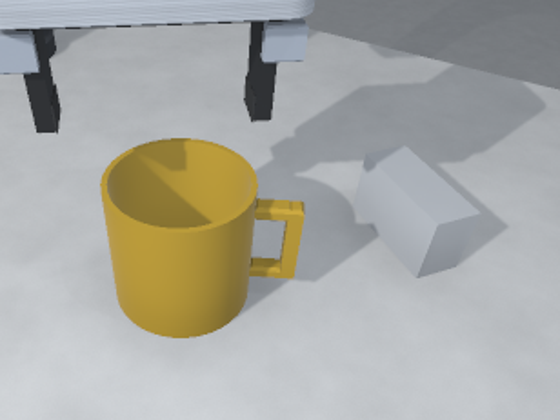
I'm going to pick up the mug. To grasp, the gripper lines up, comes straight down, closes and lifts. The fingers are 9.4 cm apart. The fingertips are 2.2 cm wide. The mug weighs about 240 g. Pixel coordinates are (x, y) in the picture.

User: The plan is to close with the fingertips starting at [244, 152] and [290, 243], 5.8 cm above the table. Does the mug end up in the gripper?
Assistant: Yes
